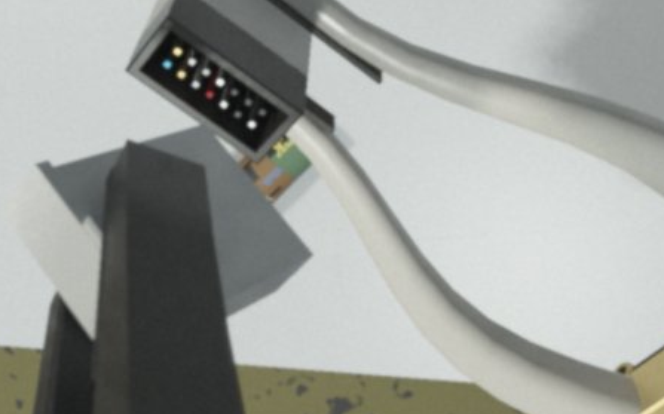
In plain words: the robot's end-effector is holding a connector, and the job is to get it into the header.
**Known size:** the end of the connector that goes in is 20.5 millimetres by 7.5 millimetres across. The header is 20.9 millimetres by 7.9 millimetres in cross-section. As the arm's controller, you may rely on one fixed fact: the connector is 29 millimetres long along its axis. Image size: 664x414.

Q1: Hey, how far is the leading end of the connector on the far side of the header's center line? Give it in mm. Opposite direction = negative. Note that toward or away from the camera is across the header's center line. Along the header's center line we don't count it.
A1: 1.0
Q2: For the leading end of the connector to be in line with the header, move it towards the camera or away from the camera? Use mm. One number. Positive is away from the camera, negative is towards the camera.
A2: -1.0
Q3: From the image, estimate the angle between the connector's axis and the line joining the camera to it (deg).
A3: 37°
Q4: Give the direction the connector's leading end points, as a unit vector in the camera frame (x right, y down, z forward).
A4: [0.63, -0.21, 0.75]
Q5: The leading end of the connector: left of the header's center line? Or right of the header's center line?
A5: right
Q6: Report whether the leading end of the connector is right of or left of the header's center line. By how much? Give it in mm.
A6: right, 6.7 mm
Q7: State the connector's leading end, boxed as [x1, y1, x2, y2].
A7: [173, 122, 315, 291]
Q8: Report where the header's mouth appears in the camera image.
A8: (213, 93)
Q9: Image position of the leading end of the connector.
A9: (241, 206)
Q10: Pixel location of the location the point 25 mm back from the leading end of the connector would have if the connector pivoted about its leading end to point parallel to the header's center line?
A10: (218, 337)
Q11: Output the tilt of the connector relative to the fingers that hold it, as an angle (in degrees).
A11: 42°
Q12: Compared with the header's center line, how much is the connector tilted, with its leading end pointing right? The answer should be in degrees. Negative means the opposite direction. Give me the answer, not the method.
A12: 31
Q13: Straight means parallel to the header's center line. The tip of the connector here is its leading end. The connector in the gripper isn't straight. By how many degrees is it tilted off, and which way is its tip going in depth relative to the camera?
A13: 8°, tip away from the camera
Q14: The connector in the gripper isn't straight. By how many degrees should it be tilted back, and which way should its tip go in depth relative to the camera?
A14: 8°, tip toward the camera
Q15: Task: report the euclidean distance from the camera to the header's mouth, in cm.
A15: 14.8 cm
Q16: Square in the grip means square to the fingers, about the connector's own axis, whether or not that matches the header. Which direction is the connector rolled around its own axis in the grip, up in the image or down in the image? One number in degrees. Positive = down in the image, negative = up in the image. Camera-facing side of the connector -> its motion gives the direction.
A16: 12
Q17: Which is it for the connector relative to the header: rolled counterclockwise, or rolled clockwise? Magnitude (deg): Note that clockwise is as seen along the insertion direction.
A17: 0°
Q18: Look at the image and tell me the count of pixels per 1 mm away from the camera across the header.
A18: 6.4
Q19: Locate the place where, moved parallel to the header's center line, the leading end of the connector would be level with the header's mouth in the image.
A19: (259, 109)
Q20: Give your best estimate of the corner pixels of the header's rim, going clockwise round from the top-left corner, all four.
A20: (169, 29), (290, 115), (255, 153), (137, 70)
